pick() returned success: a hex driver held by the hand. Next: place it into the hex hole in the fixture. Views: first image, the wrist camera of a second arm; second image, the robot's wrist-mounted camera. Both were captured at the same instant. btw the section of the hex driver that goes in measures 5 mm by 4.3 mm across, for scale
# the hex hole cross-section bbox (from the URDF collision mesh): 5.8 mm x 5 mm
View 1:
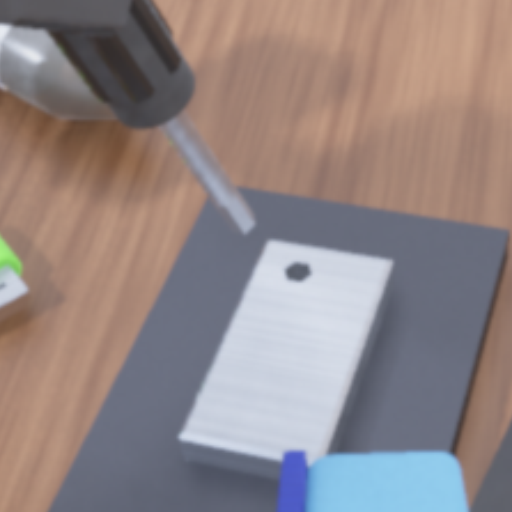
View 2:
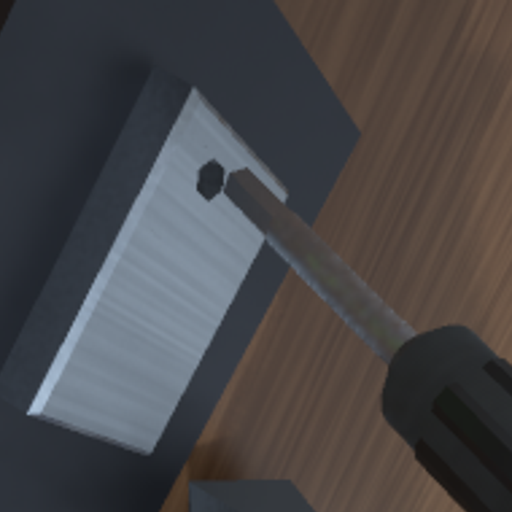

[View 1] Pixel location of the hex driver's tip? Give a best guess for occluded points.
(243, 223)
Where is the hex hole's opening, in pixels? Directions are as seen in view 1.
(298, 271)
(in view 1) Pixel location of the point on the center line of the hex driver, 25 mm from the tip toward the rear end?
(190, 146)
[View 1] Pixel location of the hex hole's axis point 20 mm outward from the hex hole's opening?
(287, 196)
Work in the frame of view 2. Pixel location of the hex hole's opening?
(210, 180)
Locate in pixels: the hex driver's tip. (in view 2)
(239, 185)
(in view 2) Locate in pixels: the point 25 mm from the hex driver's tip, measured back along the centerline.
(356, 302)
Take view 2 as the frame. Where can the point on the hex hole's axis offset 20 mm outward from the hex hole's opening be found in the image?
(326, 245)
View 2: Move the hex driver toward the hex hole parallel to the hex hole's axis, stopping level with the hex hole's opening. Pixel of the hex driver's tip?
(168, 145)
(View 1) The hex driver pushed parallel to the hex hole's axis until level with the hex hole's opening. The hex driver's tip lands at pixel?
(251, 266)
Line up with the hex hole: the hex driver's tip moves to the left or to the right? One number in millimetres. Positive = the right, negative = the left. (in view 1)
8.5
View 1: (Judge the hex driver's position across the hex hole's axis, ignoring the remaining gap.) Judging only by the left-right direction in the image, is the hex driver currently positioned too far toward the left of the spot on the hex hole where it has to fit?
Yes
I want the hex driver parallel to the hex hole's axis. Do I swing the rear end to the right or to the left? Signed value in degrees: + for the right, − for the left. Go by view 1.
15
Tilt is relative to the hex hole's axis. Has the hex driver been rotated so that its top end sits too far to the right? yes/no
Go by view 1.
no
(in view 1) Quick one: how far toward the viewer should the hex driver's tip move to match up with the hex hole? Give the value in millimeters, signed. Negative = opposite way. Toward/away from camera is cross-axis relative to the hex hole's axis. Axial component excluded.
3.4
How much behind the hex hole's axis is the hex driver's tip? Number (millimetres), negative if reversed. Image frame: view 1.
3.4
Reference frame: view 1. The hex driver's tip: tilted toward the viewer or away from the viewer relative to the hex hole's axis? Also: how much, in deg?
9° away
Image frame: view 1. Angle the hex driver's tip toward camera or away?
toward
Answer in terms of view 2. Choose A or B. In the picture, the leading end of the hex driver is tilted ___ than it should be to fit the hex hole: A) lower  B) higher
B
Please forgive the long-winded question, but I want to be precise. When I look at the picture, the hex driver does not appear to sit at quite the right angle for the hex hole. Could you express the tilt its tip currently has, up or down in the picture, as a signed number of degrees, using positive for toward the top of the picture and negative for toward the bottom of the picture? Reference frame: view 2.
+12°
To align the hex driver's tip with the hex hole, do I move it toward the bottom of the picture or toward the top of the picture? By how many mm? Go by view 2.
1.2 mm down
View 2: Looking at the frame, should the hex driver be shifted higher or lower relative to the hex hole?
Lower
